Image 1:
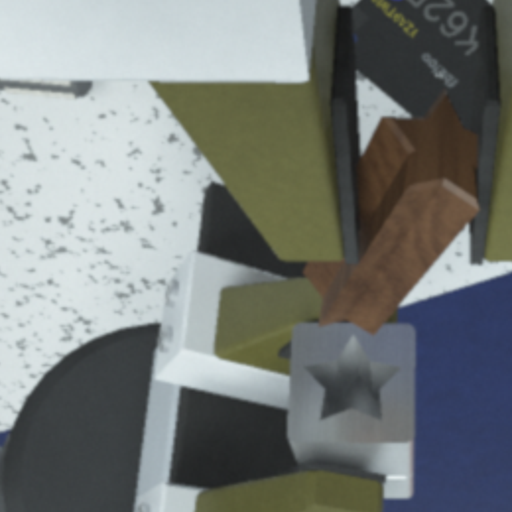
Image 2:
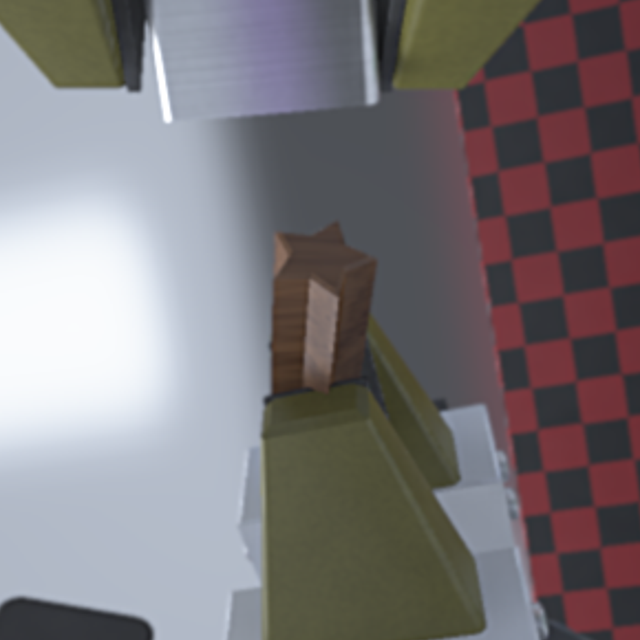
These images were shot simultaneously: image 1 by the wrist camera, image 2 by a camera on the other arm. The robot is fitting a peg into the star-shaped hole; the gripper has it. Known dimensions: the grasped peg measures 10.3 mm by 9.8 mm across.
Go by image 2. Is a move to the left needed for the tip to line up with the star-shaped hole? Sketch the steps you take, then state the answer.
Tip at (320, 254), star-shaped hole at (274, 82)
Gap along the axis ≈ 16.6 mm
Pushed straight in, it lands at (306, 77)
Its miss has a component of 32.5 px to the right
Scale that way ≈ 11.88 px/mm
Offset = 32.5 / 11.88 = 2.7 mm
Answer: yes

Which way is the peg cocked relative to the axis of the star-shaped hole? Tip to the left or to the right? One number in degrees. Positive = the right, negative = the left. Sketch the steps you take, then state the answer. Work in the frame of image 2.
Tip at (320, 254)
20 mm back along its center line: (310, 380)
If it were straight, that would be at (333, 423)
The difference has a component of 19.3 px to the left
At about 9.23 px/mm, that's 19.3 / 9.23 = 2.1 mm
Its rear end leans asin(2.1 / 20) = 6° that way, so its tip points to the right
Answer: 6

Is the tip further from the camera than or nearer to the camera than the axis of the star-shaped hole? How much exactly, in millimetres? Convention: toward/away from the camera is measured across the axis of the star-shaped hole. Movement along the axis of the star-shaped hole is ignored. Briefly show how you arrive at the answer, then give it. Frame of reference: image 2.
Image 2: tip at (320, 254), star-shaped hole at (274, 82)
Image 1: tip at (346, 295), star-shaped hole at (352, 381)
Let g be the gap along the axis, d the offset away from image 2's camera, and s the offset to the right in image 2
s ≈ 2.7 mm
In image 2 it looks 15.9 mm out along the axis: 0.96 g - 0.28 d = 15.9
In image 1 it looks 0.8 mm across the axis (right is positive): 0.97 d + 0.22 s = 0.8
Solving: g = 16.6 mm, d = 0.2 mm
Answer: 0.2 mm further

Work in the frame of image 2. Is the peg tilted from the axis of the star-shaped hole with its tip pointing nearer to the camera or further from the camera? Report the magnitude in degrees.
20° nearer
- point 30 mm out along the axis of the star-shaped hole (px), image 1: (331, 246)
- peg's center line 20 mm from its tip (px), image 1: (403, 210)
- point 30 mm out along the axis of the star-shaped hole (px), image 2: (303, 376)
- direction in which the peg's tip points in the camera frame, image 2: [0.00, -0.60, -0.80]
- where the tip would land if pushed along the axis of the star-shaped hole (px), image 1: (355, 362)
